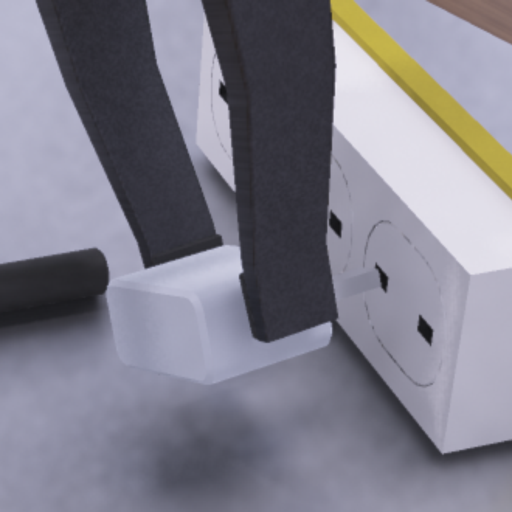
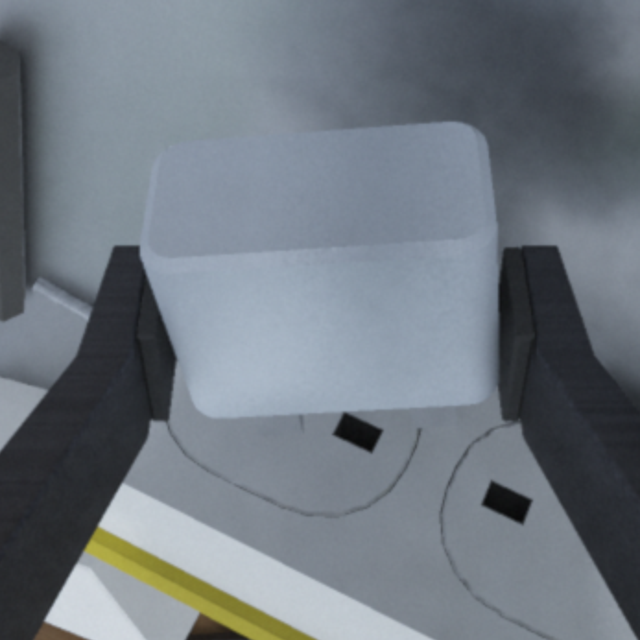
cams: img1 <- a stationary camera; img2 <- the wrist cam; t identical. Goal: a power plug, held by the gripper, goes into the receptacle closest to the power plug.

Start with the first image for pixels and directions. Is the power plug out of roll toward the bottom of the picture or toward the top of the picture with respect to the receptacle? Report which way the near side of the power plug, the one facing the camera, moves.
up
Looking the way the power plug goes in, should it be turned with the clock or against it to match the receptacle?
With it
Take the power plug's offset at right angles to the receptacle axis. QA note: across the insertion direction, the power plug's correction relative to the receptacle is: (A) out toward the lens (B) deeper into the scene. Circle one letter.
A
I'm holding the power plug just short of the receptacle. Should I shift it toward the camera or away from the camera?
I should shift it toward the camera.
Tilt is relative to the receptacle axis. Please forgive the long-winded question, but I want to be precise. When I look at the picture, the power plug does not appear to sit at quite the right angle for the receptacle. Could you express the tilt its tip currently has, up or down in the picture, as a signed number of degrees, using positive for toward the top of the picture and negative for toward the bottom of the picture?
+6°
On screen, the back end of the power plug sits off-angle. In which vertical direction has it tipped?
Down
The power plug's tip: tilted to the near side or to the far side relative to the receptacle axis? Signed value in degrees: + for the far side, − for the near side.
10
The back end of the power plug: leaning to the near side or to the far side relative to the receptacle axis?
near side
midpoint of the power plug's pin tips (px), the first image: (342, 272)
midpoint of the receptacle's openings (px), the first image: (402, 303)
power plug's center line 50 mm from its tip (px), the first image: (155, 331)
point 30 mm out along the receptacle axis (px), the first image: (278, 326)
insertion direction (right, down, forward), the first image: [0.95, -0.18, 0.24]
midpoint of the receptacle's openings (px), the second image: (293, 402)
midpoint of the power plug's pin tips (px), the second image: (357, 420)
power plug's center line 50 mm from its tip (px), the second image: (315, 188)
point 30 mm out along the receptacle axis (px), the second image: (304, 296)
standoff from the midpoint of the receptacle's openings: 9.6 mm
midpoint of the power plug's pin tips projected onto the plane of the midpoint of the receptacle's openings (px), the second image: (351, 449)
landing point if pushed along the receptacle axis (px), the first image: (381, 265)
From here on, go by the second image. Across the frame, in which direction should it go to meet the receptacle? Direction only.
left
